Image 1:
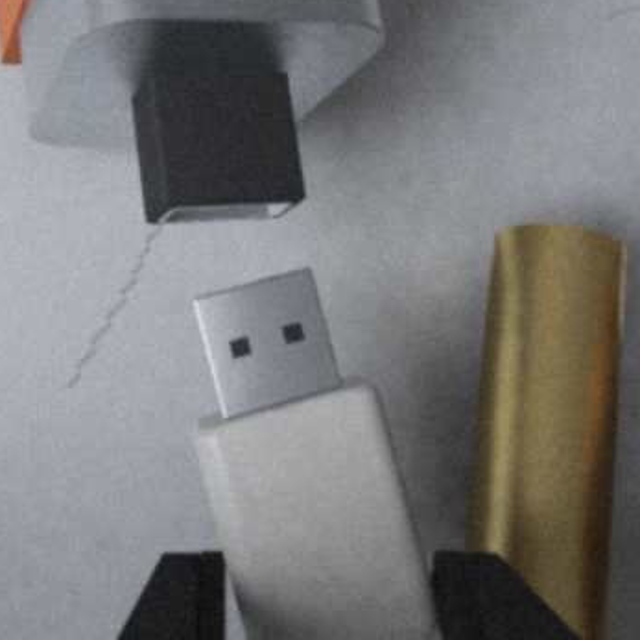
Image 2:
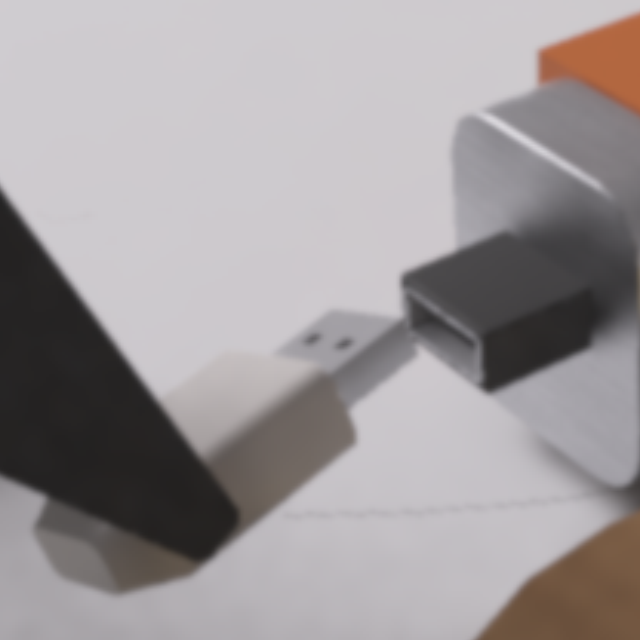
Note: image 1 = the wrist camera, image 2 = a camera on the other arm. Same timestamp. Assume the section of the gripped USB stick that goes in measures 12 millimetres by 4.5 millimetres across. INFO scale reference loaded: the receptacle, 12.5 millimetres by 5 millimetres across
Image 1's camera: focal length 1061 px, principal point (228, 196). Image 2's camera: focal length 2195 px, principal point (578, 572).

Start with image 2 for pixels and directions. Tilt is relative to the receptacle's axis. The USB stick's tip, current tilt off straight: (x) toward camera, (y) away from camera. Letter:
y

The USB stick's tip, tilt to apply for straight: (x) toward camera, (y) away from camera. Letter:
x

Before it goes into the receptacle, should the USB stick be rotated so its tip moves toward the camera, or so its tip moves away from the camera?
It should be rotated so its tip moves toward the camera.

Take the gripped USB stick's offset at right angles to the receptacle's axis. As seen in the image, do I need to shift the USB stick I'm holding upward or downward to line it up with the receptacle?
downward

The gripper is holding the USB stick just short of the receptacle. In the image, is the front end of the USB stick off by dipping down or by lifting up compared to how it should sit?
up

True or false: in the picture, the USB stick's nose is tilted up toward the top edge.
True

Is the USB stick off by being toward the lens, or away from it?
Toward the lens, 3 mm.

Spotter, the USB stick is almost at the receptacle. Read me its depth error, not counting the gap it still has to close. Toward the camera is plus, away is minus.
+3 mm

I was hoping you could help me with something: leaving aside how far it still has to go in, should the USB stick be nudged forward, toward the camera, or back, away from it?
back

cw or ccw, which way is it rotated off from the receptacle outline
ccw

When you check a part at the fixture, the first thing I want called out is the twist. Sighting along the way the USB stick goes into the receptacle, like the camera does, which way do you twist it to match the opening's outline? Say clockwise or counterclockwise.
clockwise
